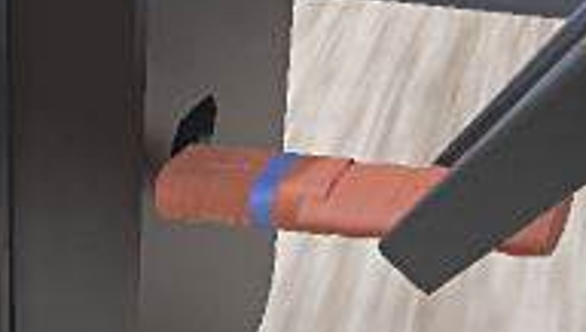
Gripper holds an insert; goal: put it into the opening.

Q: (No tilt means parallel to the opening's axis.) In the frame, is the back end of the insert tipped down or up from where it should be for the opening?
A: up
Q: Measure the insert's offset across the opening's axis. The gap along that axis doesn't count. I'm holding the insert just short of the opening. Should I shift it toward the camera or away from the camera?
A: I should shift it away from the camera.
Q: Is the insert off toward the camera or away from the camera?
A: toward the camera
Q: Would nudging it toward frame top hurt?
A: No
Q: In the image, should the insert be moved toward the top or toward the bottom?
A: Top
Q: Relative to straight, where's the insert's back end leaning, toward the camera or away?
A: It's leaning toward the camera.
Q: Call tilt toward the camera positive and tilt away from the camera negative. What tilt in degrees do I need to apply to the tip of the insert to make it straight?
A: +3°
